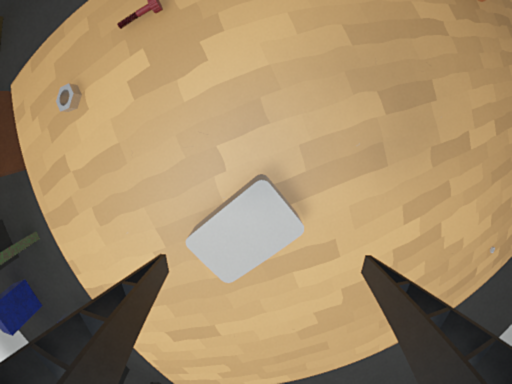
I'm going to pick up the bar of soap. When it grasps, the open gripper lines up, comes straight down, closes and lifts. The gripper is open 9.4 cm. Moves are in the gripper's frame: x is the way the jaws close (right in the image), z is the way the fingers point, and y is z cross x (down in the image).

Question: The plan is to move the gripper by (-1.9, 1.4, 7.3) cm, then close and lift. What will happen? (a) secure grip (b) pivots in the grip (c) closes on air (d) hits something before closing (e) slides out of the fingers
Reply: d
